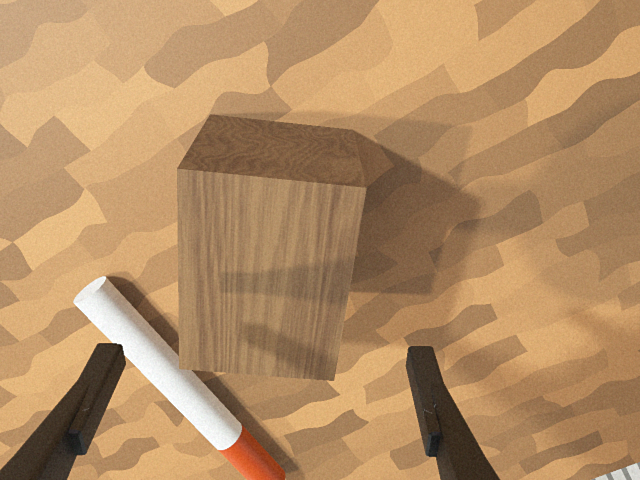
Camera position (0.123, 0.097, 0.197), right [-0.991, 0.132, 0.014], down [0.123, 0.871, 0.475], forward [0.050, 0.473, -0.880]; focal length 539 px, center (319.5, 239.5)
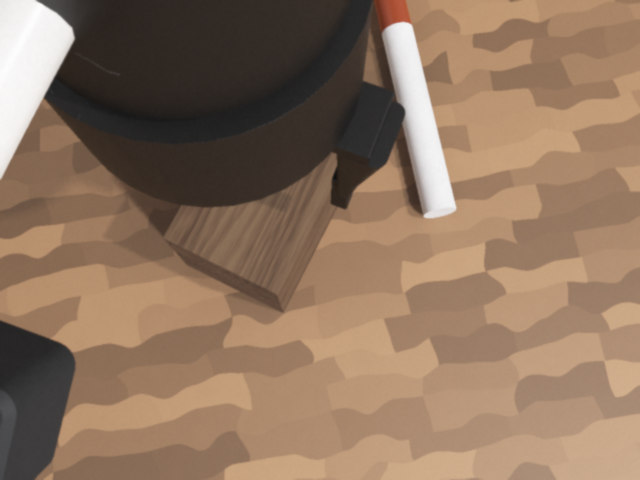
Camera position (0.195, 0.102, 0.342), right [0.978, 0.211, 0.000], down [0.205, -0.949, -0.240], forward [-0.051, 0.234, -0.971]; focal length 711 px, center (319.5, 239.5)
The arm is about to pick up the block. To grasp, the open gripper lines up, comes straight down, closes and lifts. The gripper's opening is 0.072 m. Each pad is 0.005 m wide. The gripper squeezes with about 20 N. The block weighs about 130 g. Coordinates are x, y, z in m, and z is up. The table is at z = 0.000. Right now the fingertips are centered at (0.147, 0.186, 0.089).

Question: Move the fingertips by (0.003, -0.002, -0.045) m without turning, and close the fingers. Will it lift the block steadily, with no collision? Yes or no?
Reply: Yes

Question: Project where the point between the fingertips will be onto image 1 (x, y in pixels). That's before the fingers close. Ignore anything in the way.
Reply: (265, 259)

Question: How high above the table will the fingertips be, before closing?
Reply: 0.044 m
